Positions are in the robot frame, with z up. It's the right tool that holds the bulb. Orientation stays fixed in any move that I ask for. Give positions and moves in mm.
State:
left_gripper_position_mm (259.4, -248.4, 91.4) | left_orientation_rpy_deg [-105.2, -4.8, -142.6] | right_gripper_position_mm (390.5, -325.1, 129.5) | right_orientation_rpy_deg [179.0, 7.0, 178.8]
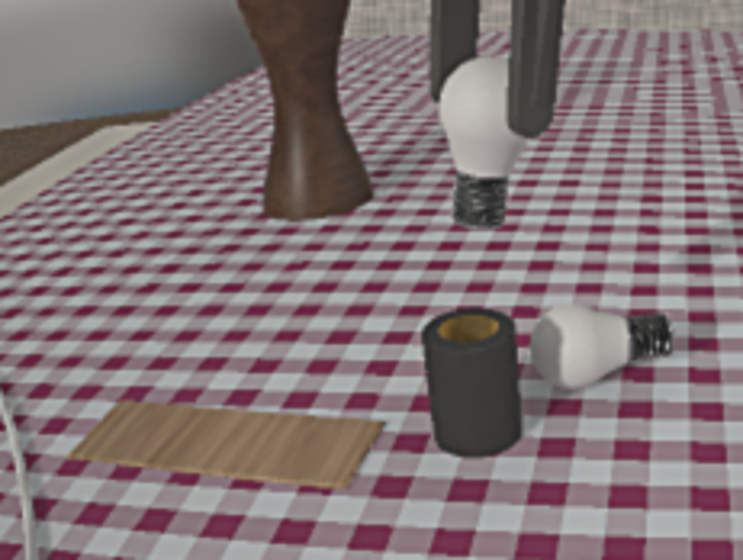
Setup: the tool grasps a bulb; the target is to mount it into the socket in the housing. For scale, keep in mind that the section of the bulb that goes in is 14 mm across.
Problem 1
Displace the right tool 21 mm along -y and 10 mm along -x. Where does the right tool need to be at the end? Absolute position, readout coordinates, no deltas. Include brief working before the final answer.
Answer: Now at (390.5, -325.1, 129.5)
Move by (-10.0, -21.0, 0.0)
x: 390.5 - 10.0 = 380.5
y: -325.1 - 21.0 = -346.1
z: 129.5 + 0.0 = 129.5
Answer: (380.5, -346.1, 129.5)
